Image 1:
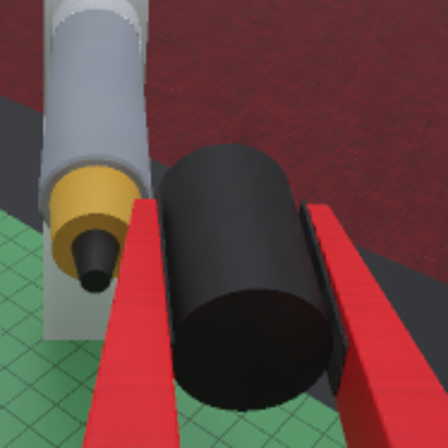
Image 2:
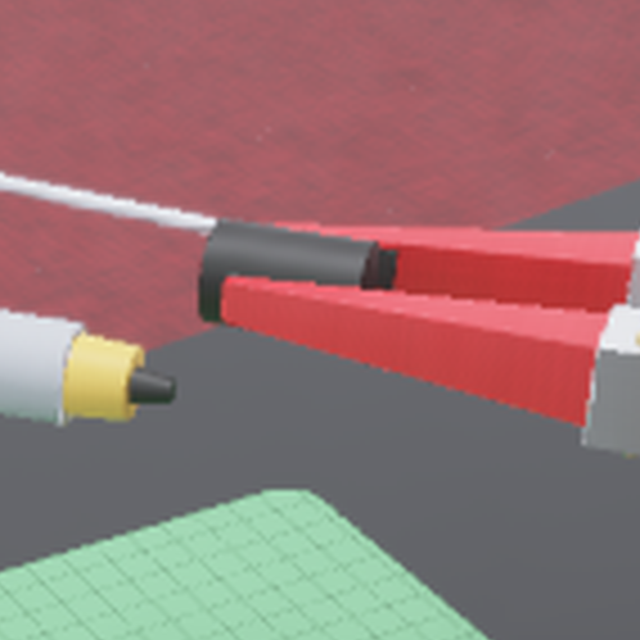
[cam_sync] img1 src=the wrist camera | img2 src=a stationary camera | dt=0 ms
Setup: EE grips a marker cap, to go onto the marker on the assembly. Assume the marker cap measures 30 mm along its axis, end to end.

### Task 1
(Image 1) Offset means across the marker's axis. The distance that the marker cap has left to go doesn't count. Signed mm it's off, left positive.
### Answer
-19.7 mm

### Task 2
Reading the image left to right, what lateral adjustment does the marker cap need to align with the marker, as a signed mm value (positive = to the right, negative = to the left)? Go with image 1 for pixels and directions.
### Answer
-19.7 mm

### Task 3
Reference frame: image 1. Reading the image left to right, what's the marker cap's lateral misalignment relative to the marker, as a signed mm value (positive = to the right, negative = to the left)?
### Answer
+19.7 mm

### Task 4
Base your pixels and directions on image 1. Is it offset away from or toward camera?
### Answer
Toward
